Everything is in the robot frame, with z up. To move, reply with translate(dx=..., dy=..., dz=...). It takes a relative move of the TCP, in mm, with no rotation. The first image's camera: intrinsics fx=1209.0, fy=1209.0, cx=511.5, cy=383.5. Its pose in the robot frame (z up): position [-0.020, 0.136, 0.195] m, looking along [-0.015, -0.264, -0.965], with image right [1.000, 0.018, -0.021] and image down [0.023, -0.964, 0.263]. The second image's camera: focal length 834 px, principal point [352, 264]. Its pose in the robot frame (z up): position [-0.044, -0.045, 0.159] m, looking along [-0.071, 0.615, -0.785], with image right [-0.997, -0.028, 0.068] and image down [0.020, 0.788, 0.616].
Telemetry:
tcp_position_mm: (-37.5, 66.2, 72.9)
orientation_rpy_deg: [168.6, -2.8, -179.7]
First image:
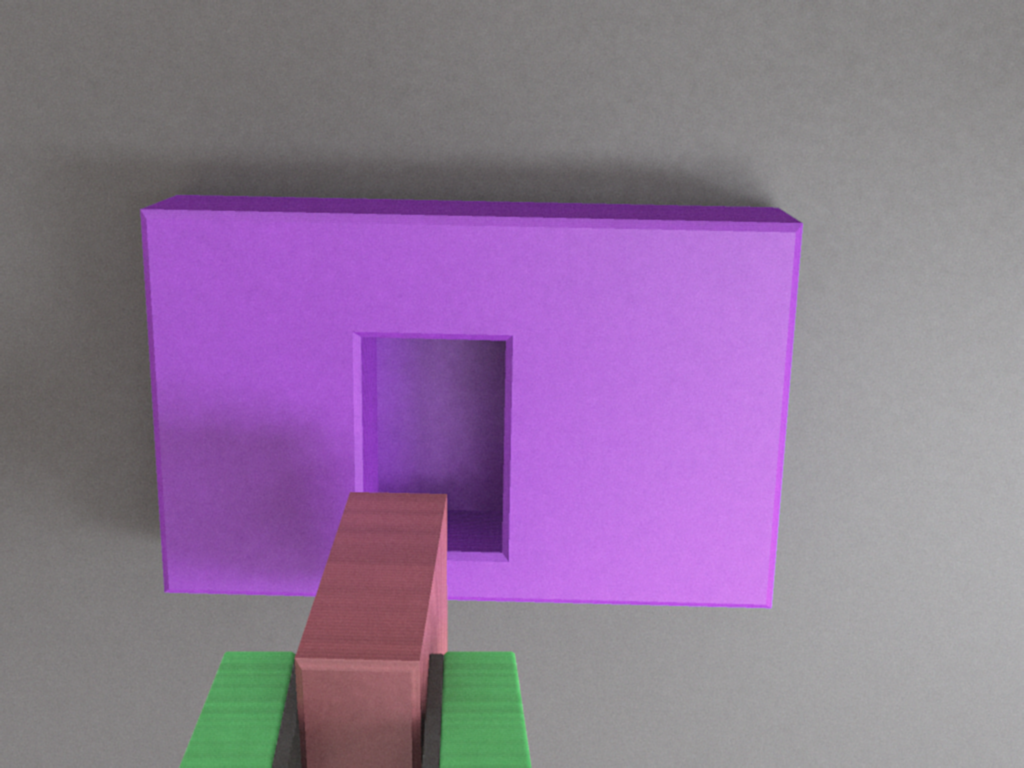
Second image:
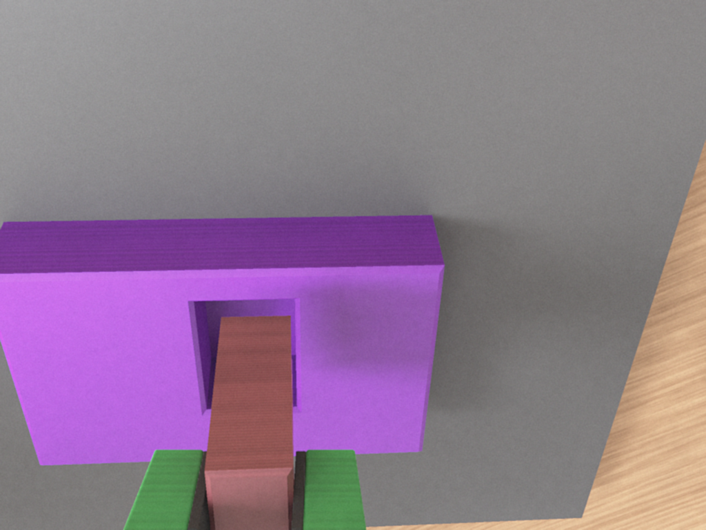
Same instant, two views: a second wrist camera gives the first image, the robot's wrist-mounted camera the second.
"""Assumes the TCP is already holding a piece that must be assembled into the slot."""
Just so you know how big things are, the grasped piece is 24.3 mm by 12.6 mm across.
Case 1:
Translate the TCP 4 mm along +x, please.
translate(dx=4.0, dy=0.0, dz=0.0)
